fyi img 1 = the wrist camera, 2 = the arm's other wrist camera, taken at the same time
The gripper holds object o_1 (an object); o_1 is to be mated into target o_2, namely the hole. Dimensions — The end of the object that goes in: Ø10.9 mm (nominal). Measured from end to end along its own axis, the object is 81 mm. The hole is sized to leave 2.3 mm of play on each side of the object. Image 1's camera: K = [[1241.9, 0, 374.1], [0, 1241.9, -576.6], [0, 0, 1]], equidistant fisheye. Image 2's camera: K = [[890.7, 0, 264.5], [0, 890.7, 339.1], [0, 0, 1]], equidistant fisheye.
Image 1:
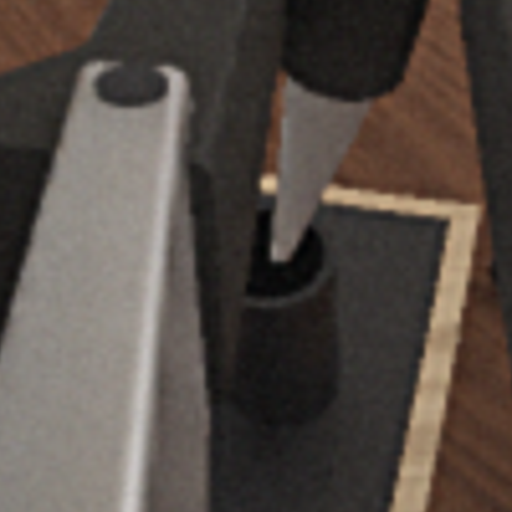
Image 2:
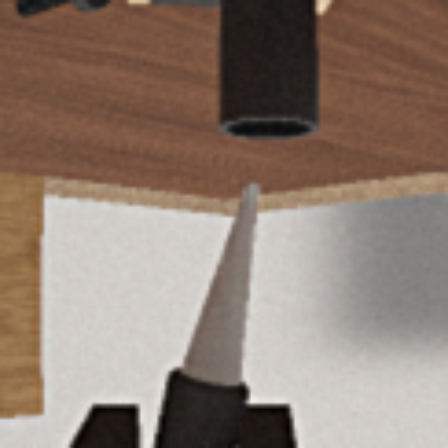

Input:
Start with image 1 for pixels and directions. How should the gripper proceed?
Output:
Swing the object's tail end 13.8 deg to the left and 5.2 deg toward the viewer, pivoting on its tip. Shift the object 1.6 mm to the left and 8.3 mm away from the viewer. Then push it straight in.
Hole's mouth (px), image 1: (267, 253)
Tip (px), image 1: (280, 256)
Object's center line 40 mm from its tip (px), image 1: (349, 22)
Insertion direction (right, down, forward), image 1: [0.00, 0.95, 0.30]
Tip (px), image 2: (253, 184)
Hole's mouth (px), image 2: (269, 129)
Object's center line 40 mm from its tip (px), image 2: (203, 409)
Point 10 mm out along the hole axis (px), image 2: (269, 183)
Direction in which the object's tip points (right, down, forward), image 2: [0.22, -0.97, -0.13]
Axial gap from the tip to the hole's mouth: 11.3 mm
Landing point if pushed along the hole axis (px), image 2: (253, 119)
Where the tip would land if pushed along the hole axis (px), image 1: (284, 301)

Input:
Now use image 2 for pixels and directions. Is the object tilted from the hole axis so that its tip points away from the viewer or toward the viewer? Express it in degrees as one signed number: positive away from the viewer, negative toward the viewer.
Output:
-7.1
